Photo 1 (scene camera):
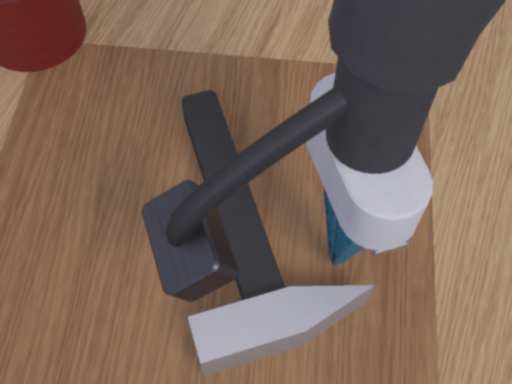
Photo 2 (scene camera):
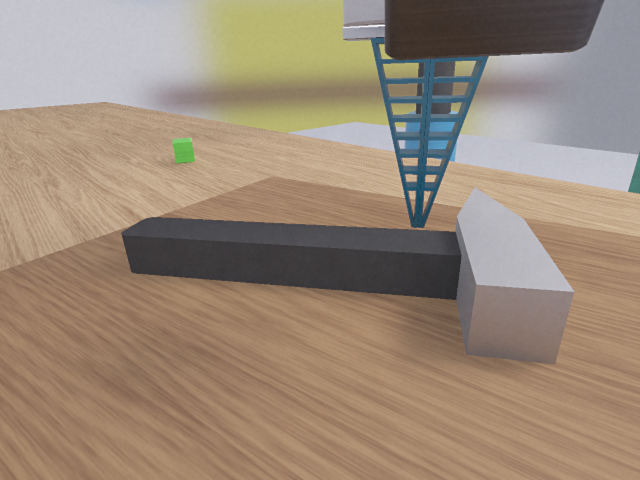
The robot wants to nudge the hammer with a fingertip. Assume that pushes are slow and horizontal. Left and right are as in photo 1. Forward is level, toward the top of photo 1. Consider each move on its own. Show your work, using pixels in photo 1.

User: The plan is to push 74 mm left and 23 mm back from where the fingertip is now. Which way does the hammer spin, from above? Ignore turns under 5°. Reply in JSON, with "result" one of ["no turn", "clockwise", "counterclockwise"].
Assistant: Center of mass: (264, 312)
Path: (336, 259) to (231, 290)
Looking along the push, its line passes 24 mm right of the center of mass.
Pushing on the right turns it counterclockwise.
Answer: {"result": "counterclockwise"}

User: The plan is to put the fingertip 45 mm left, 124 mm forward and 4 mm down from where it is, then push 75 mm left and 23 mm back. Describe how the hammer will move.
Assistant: Center of mass: (264, 312)
Path: (271, 119) to (176, 143)
Looking along the push, its line passes 155 mm right of the center of mass.
Pushing on the right turns it counterclockwise.
Answer: It slides, and turns counterclockwise by about 15° (seen from above).

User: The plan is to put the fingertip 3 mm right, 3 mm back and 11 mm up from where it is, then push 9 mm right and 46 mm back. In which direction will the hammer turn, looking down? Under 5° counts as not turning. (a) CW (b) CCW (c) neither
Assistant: Center of mass: (264, 312)
Path: (343, 257) to (361, 321)
Looking along the push, its line passes 61 mm left of the center of mass.
Pushing on the left turns it clockwise.
Answer: a

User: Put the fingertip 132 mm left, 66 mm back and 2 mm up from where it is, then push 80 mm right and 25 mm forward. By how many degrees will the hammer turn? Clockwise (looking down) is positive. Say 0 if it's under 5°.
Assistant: Center of mass: (264, 312)
Path: (141, 350) to (263, 313)
Looking along the push, its line passes 1 mm left of the center of mass.
That leaves almost no lever to turn it.
Answer: 0

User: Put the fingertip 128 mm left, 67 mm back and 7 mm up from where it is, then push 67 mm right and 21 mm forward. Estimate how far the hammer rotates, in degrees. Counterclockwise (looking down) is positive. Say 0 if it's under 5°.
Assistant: Center of mass: (264, 312)
Path: (145, 350) to (250, 318)
Looking along the push, its line passes 2 mm right of the center of mass.
That leaves almost no lever to turn it.
Answer: 0

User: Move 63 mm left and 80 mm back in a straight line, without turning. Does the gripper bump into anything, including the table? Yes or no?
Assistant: Path of the gripper's tip: (336, 259) to (247, 373)
Height above the table: 8 mm to 9 mm
After 24 mm, a finger hits the hammer at (316, 286).
Answer: Yes
